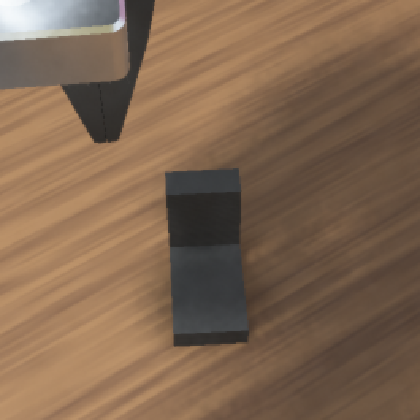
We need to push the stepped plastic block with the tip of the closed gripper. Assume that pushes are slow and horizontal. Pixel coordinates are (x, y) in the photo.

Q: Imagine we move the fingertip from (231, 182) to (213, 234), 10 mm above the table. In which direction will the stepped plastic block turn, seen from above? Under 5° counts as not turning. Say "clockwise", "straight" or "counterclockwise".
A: straight
